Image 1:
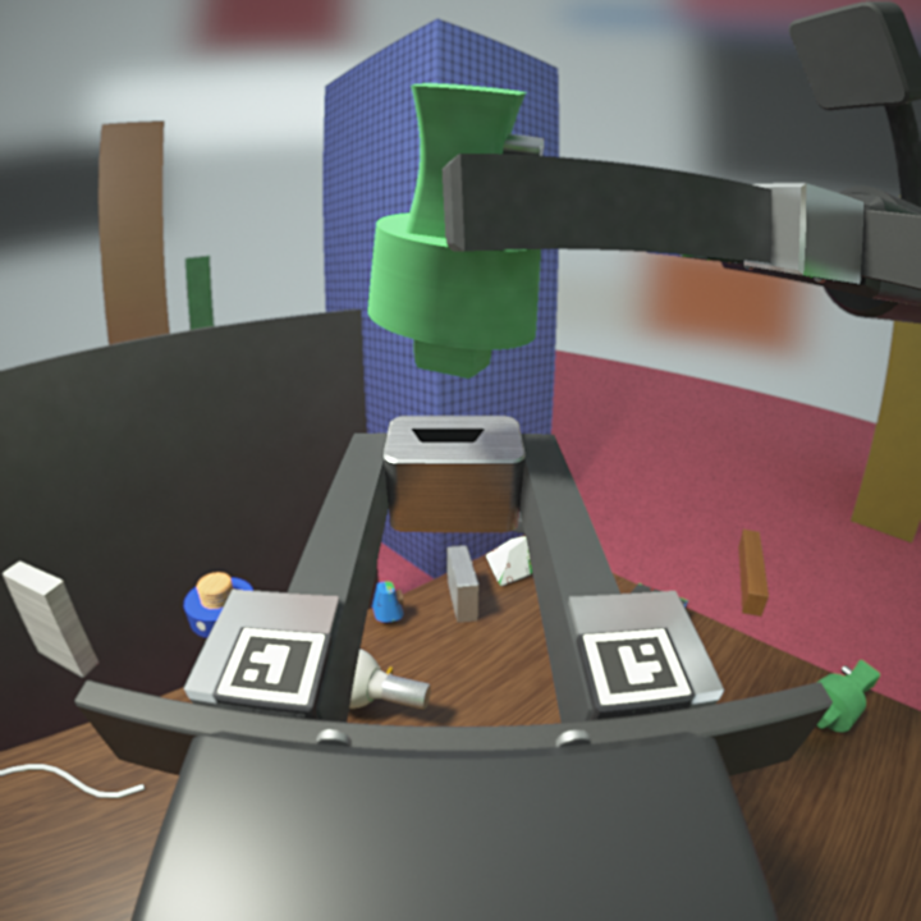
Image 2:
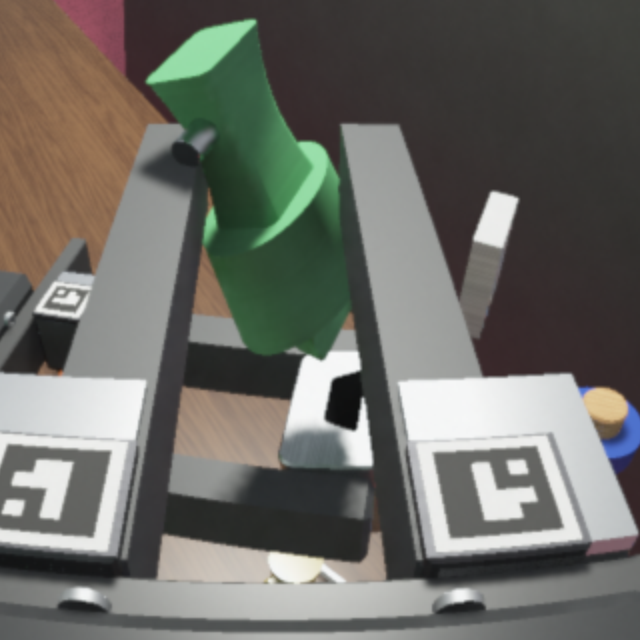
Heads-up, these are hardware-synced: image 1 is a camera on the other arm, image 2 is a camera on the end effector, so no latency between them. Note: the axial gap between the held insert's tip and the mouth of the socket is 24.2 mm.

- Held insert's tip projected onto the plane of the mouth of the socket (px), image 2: (336, 398)
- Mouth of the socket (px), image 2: (345, 398)
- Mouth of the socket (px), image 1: (447, 435)
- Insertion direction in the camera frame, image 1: [-0.01, 0.84, 0.55]
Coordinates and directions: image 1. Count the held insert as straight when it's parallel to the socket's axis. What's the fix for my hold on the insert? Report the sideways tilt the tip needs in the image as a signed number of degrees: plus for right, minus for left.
4°
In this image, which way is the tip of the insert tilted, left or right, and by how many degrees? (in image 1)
Left, 4 degrees
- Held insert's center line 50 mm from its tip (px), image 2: (248, 154)
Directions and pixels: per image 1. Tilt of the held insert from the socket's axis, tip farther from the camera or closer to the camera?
Farther
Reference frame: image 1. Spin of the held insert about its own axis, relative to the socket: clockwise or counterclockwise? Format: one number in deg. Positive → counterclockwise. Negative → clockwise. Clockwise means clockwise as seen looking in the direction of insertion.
-15
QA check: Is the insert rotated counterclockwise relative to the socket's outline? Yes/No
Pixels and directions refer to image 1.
No
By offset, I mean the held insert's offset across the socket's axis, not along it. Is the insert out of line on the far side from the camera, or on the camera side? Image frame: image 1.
On the camera side, 2.3 mm.
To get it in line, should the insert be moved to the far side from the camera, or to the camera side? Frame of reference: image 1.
To the far side from the camera, 2.3 mm.
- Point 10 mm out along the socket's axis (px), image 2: (341, 370)
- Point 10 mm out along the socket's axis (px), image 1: (447, 406)
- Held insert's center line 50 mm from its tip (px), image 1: (461, 189)
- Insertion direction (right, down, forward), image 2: [0.15, 0.88, 0.45]
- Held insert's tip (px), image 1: (447, 365)
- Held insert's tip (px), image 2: (325, 327)
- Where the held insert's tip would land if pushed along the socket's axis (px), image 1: (447, 439)
